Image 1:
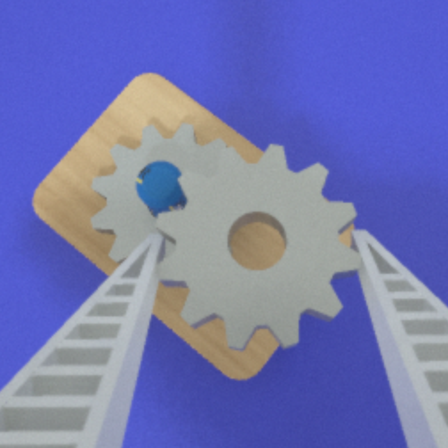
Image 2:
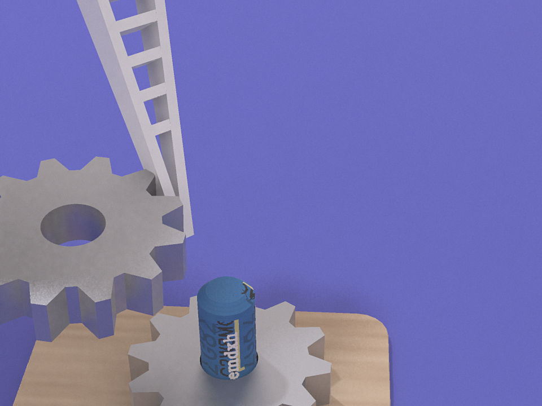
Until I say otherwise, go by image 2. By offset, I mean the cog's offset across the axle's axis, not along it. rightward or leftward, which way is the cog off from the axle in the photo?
leftward

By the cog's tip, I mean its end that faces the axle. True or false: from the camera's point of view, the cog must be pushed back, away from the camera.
False

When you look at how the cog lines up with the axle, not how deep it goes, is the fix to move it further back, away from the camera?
No

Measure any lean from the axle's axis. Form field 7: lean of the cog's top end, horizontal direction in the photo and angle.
Right, 2°

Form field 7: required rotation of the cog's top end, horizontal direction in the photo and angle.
Left, 2°

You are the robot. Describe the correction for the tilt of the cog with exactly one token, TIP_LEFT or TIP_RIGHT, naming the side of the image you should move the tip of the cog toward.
TIP_RIGHT

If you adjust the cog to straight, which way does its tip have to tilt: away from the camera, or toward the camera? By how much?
Toward the camera, 4 degrees

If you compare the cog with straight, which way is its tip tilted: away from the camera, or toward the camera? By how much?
Away from the camera, 4 degrees
